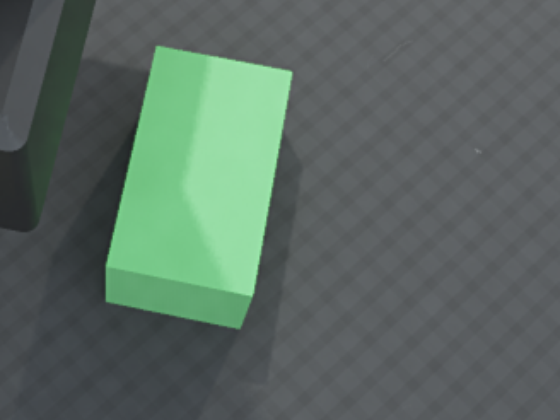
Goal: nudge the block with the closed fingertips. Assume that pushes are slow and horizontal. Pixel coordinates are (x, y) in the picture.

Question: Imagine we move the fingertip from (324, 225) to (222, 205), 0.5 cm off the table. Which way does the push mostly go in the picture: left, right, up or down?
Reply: left

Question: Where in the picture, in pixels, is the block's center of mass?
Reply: (198, 187)

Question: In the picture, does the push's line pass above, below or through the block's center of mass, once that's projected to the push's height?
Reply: Through it

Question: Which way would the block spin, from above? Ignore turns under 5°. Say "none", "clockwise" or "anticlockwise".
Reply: none
